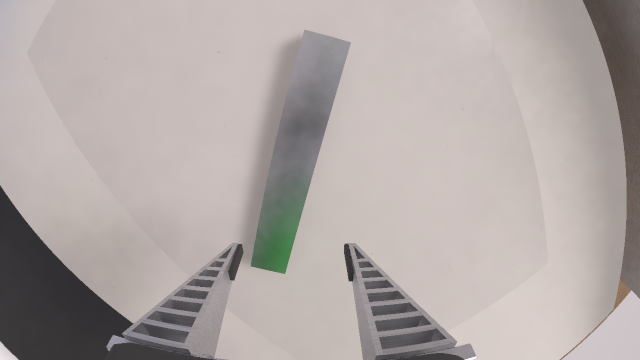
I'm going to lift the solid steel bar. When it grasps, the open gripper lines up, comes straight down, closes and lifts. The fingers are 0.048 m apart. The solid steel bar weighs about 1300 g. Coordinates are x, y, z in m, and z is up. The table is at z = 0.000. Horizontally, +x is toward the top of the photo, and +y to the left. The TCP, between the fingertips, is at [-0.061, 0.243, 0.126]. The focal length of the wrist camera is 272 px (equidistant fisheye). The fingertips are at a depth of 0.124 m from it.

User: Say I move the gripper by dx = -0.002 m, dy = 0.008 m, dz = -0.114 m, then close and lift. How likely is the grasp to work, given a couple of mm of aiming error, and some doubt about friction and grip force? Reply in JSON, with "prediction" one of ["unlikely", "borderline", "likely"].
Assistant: {"prediction": "borderline"}

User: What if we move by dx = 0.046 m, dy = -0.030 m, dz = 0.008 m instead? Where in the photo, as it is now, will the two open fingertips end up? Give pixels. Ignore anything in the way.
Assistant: [301, 160] and [425, 160]
